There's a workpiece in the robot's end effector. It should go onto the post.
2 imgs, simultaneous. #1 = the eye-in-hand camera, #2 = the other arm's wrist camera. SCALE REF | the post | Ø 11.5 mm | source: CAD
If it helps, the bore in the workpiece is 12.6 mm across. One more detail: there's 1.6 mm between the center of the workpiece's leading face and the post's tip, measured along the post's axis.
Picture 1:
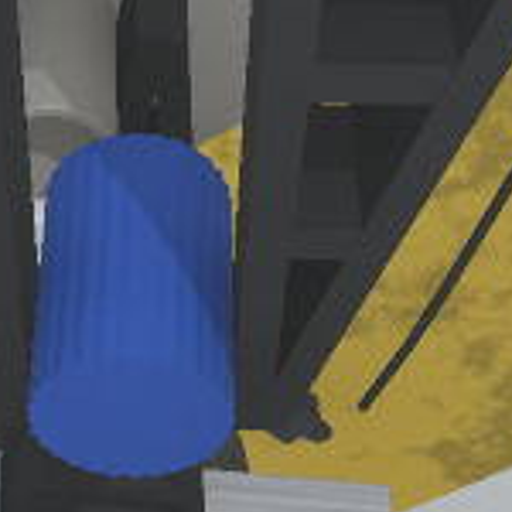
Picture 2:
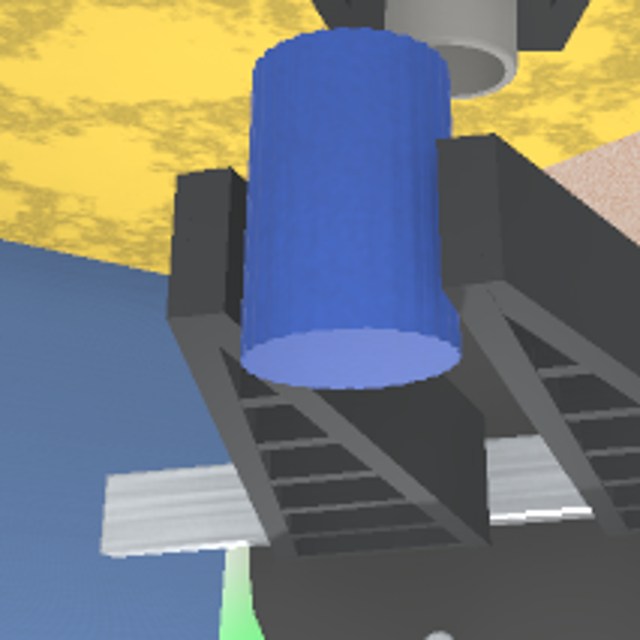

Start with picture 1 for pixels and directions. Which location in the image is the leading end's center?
(138, 200)
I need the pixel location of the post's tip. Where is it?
(51, 156)
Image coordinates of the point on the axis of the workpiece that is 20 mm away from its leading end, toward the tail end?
(132, 381)
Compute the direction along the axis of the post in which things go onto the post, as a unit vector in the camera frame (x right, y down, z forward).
[-0.03, -0.81, 0.59]
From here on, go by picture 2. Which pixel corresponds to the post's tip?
(450, 71)
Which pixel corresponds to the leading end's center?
(351, 75)
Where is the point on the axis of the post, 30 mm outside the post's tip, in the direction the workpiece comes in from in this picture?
(447, 432)
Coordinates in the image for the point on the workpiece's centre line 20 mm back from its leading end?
(351, 311)
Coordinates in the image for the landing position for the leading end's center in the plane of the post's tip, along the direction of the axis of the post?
(352, 58)
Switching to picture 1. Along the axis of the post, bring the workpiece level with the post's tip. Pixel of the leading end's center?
(138, 187)
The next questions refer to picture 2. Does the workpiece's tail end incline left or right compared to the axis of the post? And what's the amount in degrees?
right, 3 degrees
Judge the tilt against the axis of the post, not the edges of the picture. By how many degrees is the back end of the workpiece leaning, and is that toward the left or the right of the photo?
3°, toward the right.
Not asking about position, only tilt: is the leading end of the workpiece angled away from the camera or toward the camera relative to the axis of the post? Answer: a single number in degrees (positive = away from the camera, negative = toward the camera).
+1
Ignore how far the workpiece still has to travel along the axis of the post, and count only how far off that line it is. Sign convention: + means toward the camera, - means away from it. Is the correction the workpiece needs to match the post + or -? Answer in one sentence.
The correction is -.
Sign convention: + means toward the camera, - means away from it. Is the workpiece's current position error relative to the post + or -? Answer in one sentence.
The error is +.
